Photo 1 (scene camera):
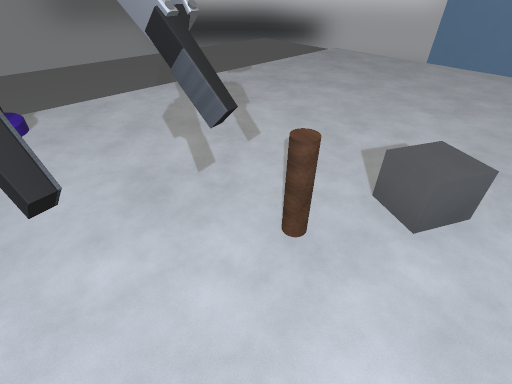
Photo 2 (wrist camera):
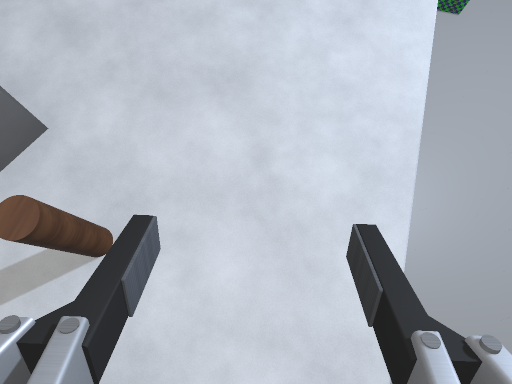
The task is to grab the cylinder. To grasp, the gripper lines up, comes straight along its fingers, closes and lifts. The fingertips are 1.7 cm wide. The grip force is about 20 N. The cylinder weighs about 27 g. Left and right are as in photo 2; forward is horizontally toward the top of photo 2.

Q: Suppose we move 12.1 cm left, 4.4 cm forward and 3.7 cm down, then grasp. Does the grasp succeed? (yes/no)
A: no

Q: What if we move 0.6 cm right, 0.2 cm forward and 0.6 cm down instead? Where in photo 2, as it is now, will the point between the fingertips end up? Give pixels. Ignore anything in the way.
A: (268, 233)

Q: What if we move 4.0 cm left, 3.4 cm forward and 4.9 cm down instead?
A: (183, 189)

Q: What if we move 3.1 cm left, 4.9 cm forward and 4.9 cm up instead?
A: (153, 51)

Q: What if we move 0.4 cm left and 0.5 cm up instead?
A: (242, 234)

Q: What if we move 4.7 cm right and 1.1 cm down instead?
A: (360, 240)

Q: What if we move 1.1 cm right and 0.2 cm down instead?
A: (280, 237)

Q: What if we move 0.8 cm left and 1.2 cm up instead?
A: (233, 232)

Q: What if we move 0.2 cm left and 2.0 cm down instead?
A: (249, 243)
